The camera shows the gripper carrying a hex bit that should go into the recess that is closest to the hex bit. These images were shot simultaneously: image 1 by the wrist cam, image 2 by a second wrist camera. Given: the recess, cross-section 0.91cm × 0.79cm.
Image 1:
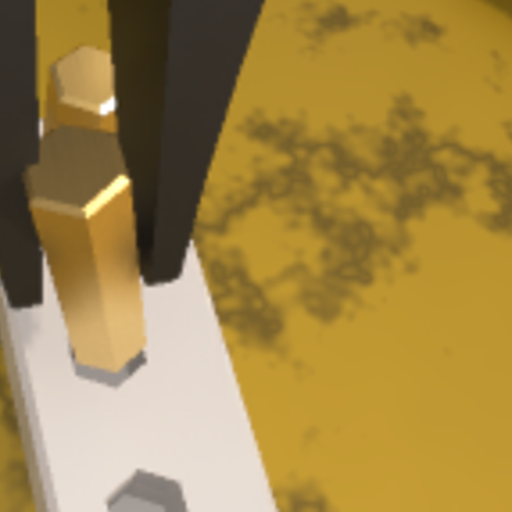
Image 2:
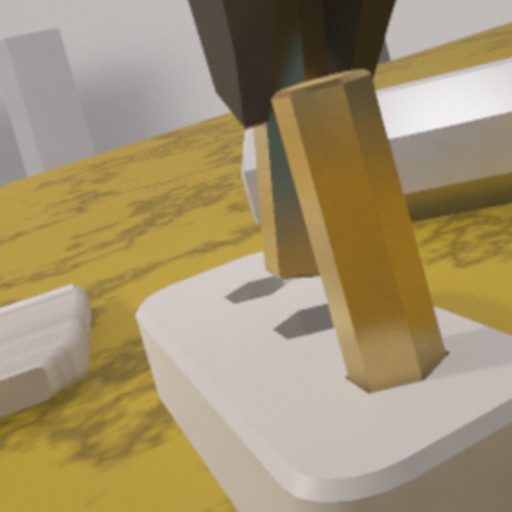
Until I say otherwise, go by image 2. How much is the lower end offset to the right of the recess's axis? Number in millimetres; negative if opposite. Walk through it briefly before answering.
Lower end at (305, 271), recess at (314, 319)
Gap along the axis ≈ 4.9 mm
Pushed straight in, it lands at (317, 315)
Its miss has a component of 4.3 px to the right
Scale that way ≈ 9.79 px/mm
Offset = 4.3 / 9.79 = 0.4 mm
Answer: 0.4

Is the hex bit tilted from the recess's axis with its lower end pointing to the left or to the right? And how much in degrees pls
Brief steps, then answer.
Lower end at (305, 271)
20 mm back along its center line: (288, 78)
If it were straight, that would be at (253, 84)
The difference has a component of 36.0 px to the right
At about 9.78 px/mm, that's 36.0 / 9.78 = 3.7 mm
Its top leans asin(3.7 / 20) = 11° that way, so its lower end points to the left
Answer: left, 11°

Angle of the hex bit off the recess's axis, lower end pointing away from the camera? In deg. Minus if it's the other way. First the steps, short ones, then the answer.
If it were straight, the hex bit would be seen about 74° from end-on
It's seen about 78° from end-on
Its top leans 78 - 74 = 4° further from the camera, so its lower end points nearer to the camera
Answer: -4

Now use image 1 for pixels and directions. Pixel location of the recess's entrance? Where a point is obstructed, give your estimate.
(106, 349)

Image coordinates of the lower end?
(107, 336)

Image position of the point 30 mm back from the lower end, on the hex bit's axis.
(78, 195)

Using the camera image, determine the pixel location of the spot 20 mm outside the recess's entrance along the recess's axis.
(132, 263)

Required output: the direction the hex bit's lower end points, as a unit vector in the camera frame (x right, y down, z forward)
[0.01, 0.44, 0.90]

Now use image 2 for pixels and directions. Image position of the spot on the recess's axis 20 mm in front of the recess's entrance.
(262, 132)

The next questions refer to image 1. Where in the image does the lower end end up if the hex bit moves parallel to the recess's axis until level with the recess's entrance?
(102, 354)
